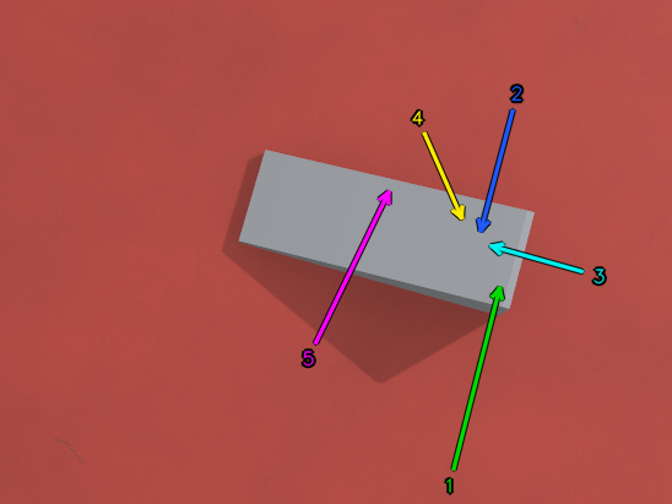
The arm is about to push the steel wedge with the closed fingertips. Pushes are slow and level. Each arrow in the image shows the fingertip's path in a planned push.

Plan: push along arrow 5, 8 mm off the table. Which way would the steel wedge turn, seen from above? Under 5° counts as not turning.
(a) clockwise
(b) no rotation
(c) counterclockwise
a
